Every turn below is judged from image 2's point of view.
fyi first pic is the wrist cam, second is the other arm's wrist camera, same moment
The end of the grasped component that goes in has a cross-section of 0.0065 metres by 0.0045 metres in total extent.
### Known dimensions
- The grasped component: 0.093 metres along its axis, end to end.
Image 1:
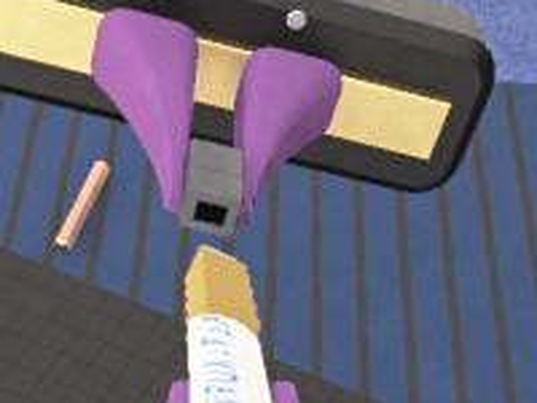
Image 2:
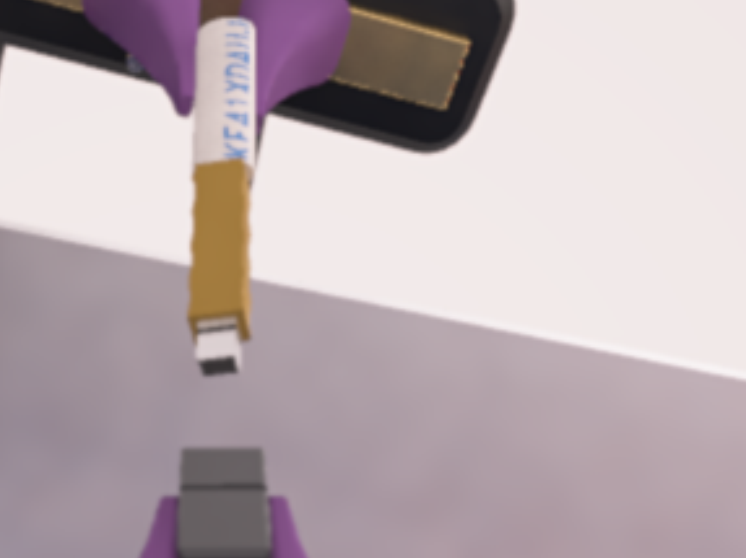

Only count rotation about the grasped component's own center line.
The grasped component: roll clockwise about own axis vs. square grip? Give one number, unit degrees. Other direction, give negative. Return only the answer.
-25

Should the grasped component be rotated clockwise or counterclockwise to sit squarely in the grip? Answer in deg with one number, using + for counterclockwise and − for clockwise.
-25
